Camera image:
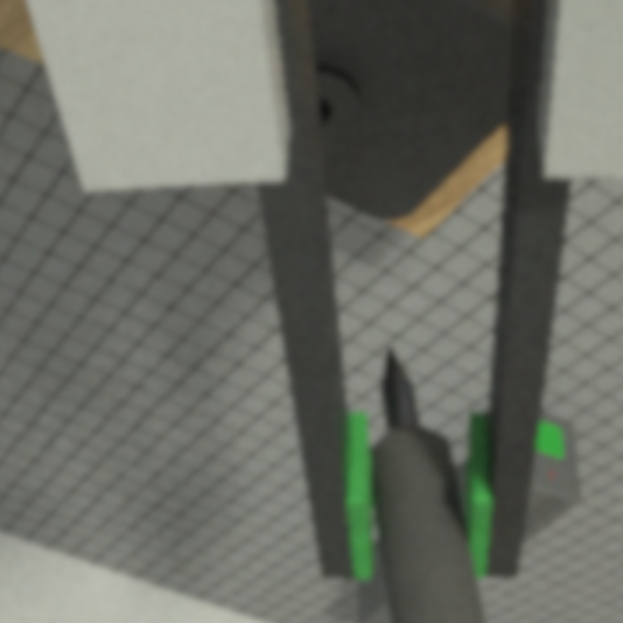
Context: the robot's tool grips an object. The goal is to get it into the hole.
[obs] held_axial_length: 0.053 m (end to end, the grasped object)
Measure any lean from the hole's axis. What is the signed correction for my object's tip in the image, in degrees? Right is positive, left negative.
8°
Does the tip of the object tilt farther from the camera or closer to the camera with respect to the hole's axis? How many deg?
2° closer
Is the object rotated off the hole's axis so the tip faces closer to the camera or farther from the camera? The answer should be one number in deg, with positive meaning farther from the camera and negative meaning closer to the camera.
-2
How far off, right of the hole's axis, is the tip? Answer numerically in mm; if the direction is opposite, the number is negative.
+11.7
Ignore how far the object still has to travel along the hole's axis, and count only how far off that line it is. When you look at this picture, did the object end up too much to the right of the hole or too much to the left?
right
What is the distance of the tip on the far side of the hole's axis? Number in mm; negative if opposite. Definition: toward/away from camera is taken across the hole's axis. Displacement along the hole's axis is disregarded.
+5.0
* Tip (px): [389, 348]
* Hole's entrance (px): [312, 111]
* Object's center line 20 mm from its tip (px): [413, 481]
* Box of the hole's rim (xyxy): [292, 96, 332, 126]
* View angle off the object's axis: 53°
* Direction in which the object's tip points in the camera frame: [-0.14, -0.88, 0.46]
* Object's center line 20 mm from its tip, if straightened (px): [389, 479]
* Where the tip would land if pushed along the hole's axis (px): [390, 139]
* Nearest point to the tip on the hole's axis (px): [297, 319]
